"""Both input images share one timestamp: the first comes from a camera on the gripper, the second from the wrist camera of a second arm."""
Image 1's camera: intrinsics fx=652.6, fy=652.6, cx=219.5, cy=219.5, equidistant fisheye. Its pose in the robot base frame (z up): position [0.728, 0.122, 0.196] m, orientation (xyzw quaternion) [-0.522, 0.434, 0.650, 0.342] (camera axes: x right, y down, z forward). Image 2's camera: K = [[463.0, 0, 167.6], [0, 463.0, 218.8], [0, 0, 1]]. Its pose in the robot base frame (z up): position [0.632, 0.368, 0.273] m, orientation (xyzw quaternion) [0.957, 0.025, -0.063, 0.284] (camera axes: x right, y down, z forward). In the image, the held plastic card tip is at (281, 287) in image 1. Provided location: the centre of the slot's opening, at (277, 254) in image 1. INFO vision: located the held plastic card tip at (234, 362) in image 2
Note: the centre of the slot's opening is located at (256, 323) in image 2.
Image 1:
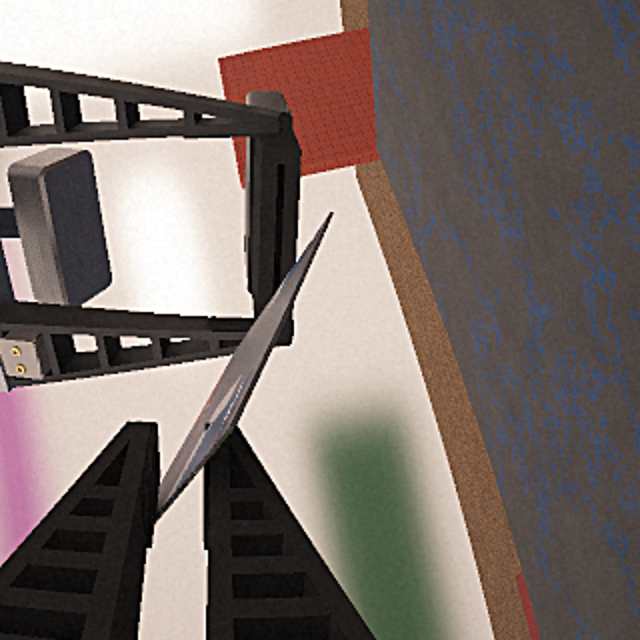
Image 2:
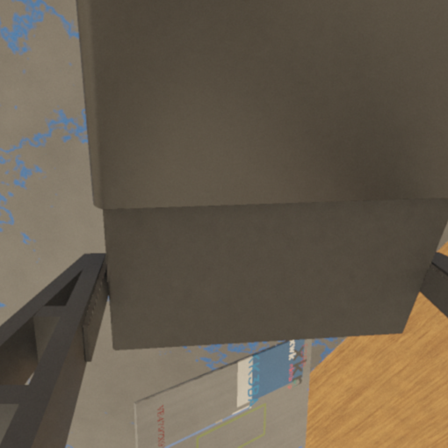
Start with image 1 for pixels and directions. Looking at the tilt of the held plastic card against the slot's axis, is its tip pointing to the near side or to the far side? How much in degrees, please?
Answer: 4° to the far side

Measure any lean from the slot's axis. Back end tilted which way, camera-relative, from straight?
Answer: Toward the camera.
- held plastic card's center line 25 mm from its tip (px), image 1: (257, 333)
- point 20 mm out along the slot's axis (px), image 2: (246, 381)

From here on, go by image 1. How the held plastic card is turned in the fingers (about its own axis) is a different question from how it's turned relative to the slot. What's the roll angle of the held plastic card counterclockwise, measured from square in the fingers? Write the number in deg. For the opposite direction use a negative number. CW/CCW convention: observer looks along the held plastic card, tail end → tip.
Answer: -28

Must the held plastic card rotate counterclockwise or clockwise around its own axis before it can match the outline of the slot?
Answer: counterclockwise

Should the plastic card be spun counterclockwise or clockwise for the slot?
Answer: Counterclockwise

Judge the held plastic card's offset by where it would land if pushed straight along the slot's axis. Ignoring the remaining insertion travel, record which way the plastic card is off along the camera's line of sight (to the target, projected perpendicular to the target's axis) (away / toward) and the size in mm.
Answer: Away, 3.8 mm
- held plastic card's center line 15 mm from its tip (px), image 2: (233, 416)
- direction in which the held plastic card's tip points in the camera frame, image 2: [-0.02, -0.97, -0.25]

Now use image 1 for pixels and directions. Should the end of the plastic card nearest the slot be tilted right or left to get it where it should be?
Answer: left

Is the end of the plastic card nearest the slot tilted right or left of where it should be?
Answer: right
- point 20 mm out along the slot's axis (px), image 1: (284, 287)
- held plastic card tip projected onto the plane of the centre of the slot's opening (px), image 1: (277, 266)
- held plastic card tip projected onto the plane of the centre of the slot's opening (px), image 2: (239, 324)
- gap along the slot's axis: 1.26 cm

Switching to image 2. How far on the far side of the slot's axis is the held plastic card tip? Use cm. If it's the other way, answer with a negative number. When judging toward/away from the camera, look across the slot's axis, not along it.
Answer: -0.12

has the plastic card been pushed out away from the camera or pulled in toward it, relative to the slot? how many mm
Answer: pulled in toward the camera, 1.2 mm

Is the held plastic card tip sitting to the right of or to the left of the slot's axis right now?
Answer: left

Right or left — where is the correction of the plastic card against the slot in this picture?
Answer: Right
